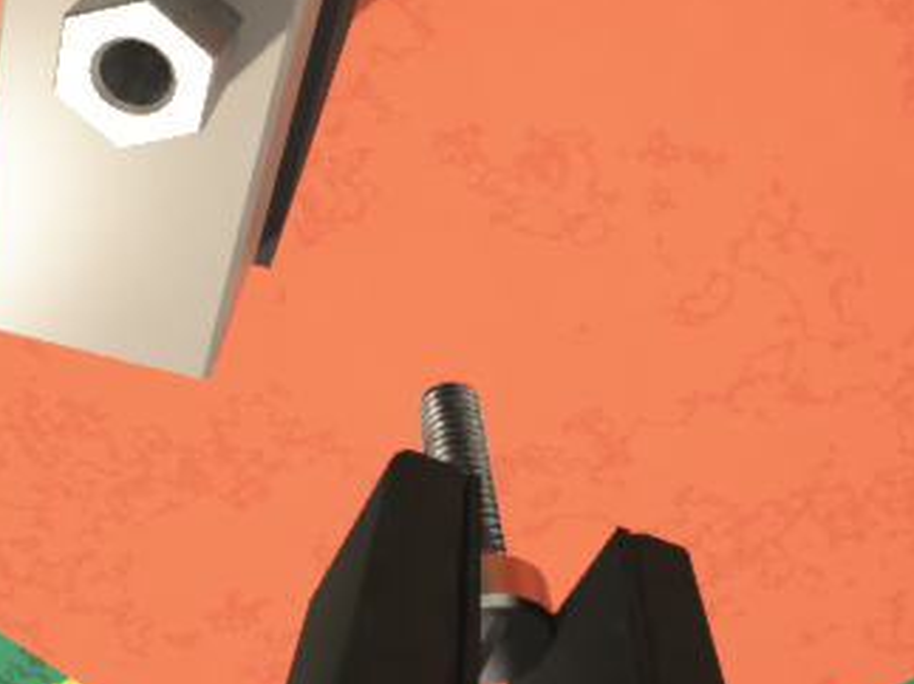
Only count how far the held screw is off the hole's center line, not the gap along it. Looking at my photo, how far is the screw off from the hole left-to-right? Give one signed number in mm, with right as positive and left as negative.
+36.9 mm
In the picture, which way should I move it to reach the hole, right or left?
left
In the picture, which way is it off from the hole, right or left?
right
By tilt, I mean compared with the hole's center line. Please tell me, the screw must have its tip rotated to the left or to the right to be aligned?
To the right.
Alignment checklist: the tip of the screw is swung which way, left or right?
left
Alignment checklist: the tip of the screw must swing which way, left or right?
right
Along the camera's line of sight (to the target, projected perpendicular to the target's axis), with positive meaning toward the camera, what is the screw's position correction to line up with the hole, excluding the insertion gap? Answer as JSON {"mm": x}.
{"mm": 20.2}
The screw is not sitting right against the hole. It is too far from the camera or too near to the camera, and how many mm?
Too far from the camera, by 20.2 mm.
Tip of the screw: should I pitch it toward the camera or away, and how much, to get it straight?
Away, 2°
